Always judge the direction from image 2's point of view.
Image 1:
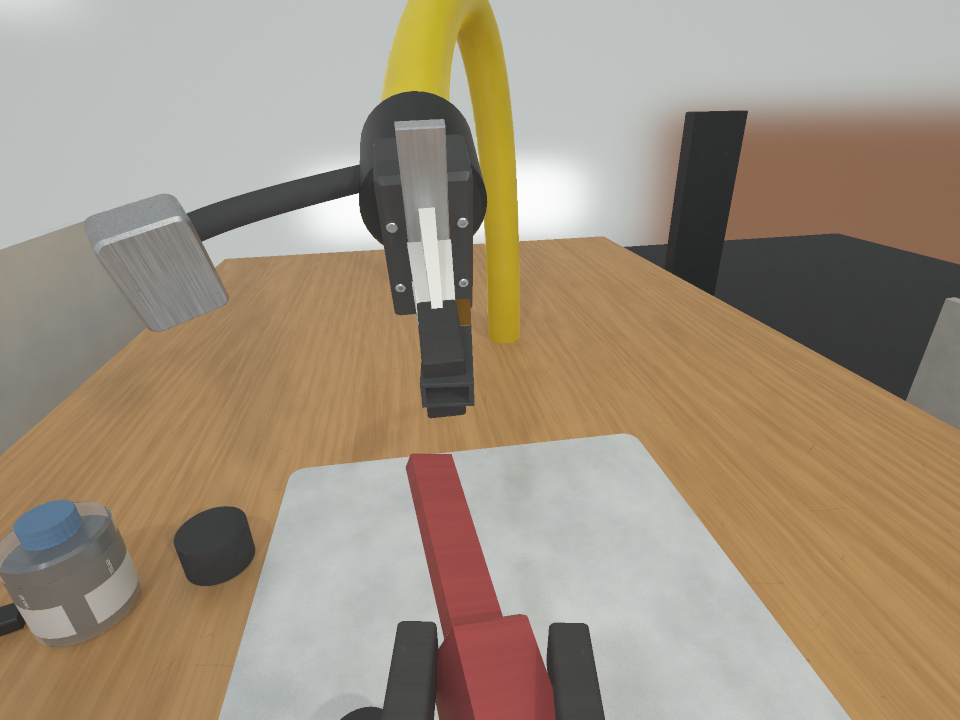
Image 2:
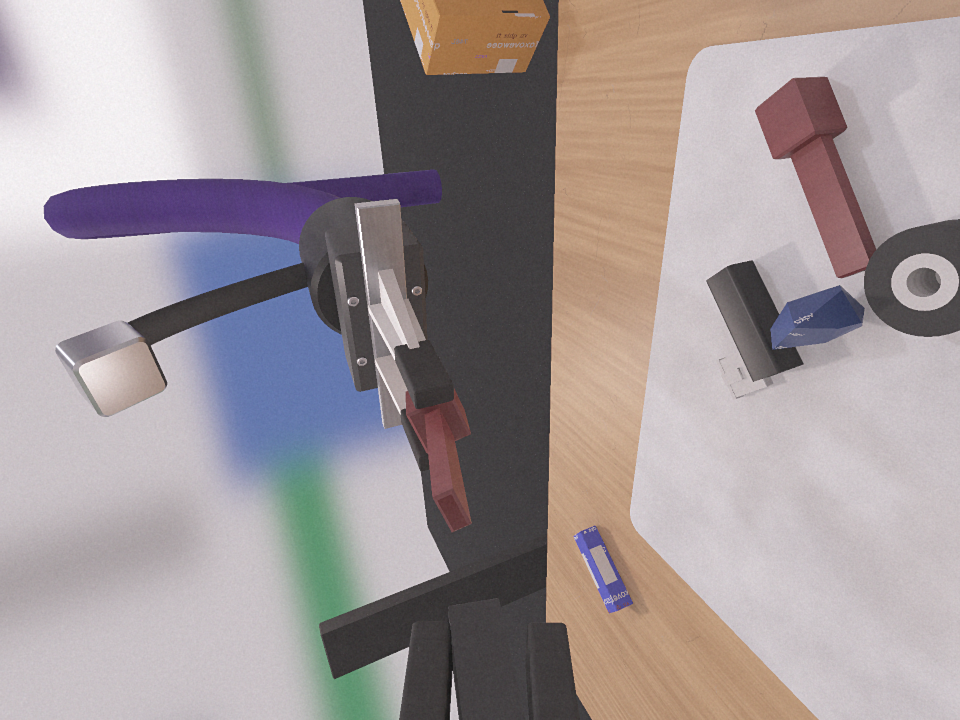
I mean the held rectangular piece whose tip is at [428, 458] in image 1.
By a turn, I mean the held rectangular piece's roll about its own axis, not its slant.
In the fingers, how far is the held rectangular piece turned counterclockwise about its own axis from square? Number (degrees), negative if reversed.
22

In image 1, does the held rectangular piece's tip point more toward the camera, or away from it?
Away

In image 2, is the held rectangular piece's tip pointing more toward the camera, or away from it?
Toward
